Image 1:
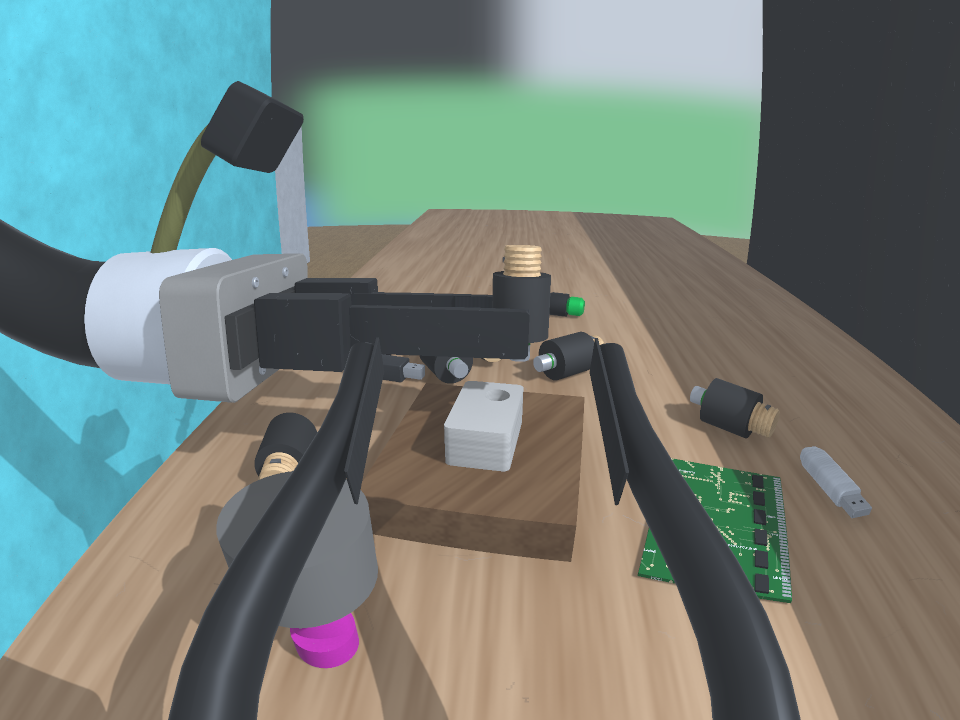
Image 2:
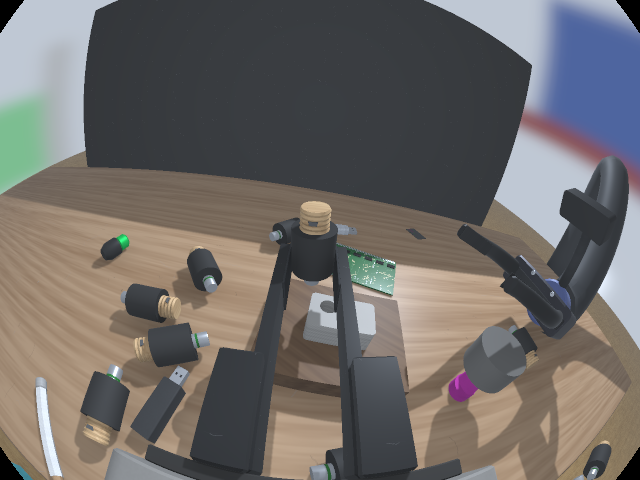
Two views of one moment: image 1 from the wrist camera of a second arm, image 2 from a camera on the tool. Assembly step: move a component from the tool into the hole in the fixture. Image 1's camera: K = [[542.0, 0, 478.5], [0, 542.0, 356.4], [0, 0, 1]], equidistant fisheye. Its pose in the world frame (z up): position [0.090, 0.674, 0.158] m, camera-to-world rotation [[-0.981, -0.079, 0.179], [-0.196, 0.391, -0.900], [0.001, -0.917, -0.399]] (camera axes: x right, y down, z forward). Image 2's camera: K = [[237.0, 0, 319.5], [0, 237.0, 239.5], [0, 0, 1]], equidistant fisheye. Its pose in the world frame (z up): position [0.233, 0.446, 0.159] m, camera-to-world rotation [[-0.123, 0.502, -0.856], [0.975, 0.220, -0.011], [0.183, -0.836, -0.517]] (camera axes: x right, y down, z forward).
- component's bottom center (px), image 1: [519, 358]
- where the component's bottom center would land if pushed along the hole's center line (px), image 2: [308, 294]
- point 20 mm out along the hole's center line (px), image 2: [335, 284]
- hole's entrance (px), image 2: [328, 306]

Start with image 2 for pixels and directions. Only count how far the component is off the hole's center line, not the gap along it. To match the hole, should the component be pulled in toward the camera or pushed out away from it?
Pulled in

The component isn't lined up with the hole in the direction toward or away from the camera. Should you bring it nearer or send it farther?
Nearer
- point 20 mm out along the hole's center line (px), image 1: [498, 354]
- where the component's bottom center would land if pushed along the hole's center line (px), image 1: [518, 382]
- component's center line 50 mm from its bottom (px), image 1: [522, 250]
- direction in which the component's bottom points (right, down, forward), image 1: [-0.02, 0.96, 0.29]
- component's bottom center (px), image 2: [311, 280]

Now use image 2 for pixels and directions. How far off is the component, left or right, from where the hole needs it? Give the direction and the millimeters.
14.9 mm left

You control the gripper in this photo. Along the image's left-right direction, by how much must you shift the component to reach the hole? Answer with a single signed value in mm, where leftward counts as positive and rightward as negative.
-14.9 mm
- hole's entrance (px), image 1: [497, 395]
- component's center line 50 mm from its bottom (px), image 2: [315, 210]
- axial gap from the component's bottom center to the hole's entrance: 12.4 mm
